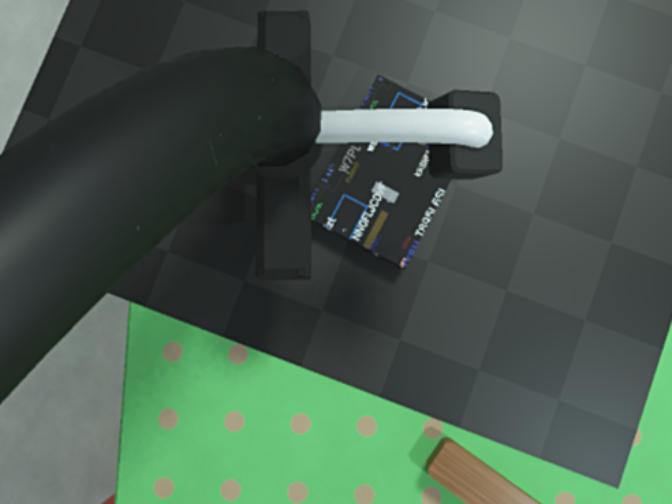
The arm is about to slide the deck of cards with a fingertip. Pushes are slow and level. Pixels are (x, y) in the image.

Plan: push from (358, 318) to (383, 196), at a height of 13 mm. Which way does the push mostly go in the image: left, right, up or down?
up

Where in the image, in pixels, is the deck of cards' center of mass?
(390, 172)

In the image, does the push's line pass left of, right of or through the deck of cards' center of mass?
Through it

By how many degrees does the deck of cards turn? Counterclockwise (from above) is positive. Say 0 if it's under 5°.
0
